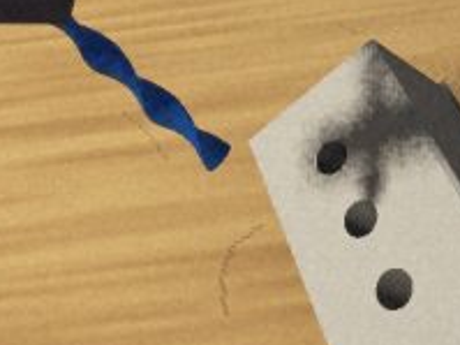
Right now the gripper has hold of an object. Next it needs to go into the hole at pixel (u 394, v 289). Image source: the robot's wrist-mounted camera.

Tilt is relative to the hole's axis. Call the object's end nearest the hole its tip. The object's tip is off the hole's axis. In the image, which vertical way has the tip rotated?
Down

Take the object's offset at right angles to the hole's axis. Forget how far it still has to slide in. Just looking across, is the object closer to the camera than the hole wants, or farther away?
farther away

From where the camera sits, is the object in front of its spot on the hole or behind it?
behind

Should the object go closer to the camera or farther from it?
Closer

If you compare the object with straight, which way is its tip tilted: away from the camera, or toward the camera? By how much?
Toward the camera, 4.3 degrees

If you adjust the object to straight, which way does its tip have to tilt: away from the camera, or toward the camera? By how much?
Away from the camera, 4.3 degrees

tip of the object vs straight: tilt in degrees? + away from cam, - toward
-4.3°

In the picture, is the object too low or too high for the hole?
It's too high in the picture.

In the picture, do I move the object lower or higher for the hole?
Move it lower in the picture.
